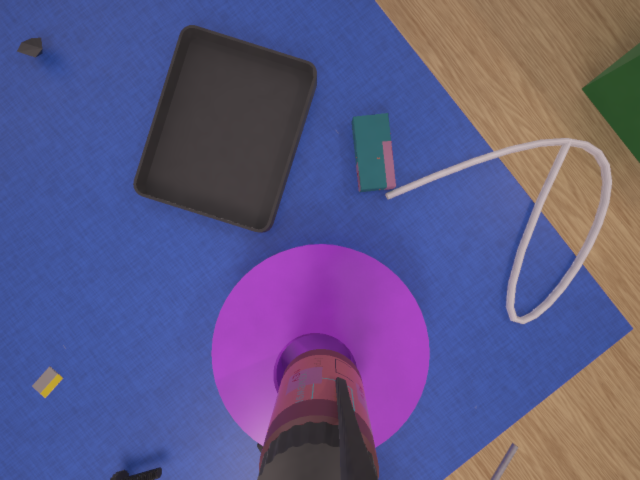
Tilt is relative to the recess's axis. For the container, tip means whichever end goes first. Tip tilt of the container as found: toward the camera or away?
As found, the tip is tilted 5.9° toward the camera.
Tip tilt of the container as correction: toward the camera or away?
As correction, the tip should be tilted 5.9° away from the camera.
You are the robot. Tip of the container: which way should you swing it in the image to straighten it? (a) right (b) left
b
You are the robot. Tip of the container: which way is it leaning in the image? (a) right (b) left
a
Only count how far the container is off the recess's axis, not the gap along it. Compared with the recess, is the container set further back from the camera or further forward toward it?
Further back
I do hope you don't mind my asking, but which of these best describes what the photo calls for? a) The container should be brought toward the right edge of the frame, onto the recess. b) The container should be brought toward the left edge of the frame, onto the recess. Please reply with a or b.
b
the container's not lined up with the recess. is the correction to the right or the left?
to the left
